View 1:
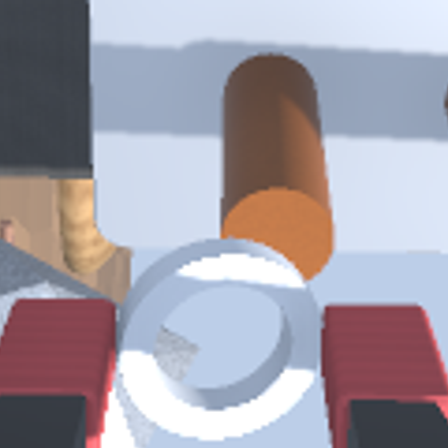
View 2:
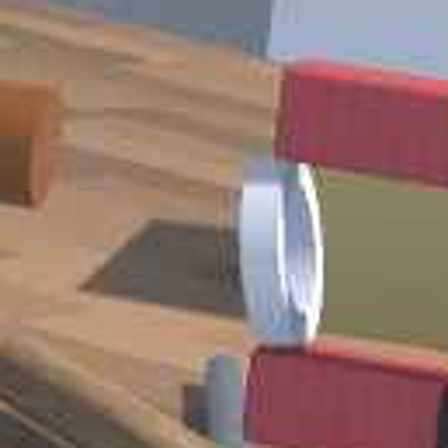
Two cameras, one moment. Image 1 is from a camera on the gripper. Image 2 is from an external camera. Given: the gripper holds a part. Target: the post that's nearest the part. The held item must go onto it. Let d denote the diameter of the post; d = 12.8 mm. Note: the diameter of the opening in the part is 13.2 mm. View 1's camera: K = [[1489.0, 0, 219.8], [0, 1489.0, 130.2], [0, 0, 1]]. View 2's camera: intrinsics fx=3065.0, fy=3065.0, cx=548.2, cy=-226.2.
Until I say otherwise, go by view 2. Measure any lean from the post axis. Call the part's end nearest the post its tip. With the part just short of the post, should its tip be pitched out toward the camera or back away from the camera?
Out toward the camera

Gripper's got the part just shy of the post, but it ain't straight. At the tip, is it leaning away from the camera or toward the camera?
Away

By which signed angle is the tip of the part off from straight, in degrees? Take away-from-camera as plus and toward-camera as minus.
+6°

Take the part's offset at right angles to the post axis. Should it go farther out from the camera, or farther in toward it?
Farther out from the camera, 2.2 mm.

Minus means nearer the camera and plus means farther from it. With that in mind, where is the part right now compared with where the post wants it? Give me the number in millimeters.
-2.2 mm

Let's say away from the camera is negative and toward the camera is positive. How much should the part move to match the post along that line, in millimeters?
-2.2 mm

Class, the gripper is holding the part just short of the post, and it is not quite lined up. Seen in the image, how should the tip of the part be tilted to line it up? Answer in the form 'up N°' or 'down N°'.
up 11°

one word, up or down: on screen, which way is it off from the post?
down

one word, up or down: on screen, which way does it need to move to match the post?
up

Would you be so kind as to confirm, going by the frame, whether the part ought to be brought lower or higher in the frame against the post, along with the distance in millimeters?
Higher, 7.4 mm
